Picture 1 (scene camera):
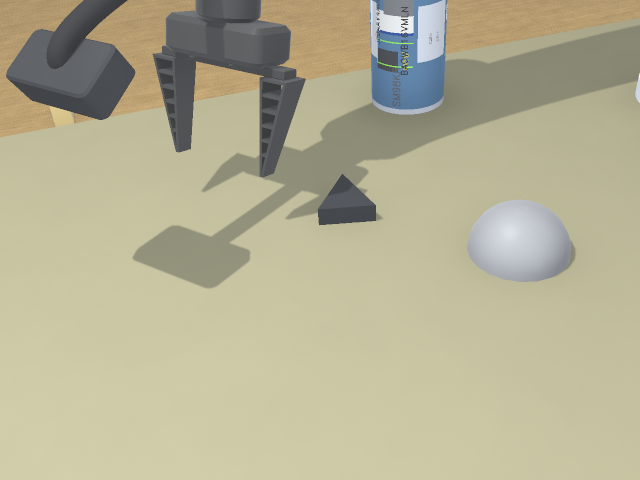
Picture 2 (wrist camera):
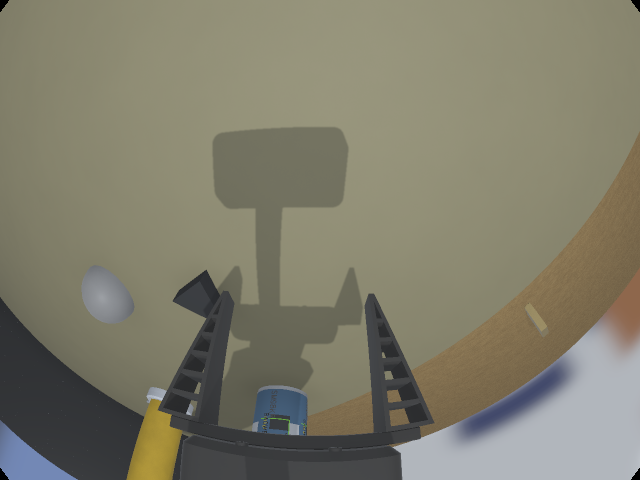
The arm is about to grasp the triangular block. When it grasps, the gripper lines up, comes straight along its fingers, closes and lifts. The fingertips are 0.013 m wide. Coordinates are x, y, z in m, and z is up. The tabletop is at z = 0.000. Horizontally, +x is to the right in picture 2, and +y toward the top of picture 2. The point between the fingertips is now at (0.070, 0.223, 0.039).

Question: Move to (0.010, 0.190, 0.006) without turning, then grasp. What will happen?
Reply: A finger hits the triangular block on the way in.
